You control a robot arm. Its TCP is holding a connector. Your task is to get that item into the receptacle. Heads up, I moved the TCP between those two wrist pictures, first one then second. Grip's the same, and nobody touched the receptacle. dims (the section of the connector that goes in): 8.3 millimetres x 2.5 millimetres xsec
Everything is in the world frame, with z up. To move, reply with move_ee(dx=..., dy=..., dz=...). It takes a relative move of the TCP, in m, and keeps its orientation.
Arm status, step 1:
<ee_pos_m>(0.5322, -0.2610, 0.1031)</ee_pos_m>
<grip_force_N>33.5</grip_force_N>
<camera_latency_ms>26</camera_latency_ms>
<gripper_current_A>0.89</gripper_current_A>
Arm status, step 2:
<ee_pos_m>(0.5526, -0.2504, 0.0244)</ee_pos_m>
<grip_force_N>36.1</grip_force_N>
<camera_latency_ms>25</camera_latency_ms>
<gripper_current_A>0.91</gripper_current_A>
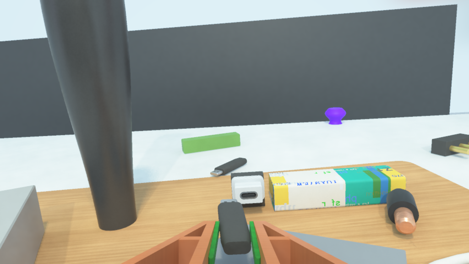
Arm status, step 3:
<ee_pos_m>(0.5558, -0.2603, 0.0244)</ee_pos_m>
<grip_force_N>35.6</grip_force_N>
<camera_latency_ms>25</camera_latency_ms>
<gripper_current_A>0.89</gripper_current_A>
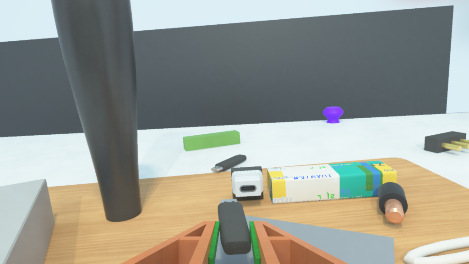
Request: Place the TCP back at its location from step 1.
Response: move_ee(dx=-0.0236, dy=-0.0007, dz=0.0787)

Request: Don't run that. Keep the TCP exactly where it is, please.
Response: move_ee(dx=0.0000, dy=0.0000, dz=0.0000)
